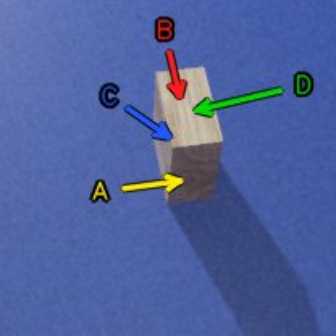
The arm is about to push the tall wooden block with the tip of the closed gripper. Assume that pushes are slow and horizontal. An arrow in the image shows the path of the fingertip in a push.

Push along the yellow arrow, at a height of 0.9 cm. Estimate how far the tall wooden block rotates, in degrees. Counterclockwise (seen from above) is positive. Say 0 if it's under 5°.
28
